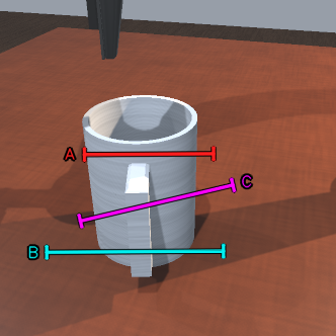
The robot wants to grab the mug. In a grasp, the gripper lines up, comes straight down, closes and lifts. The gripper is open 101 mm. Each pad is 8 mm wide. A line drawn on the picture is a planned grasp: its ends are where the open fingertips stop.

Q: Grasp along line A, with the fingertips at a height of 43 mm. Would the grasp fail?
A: Yes
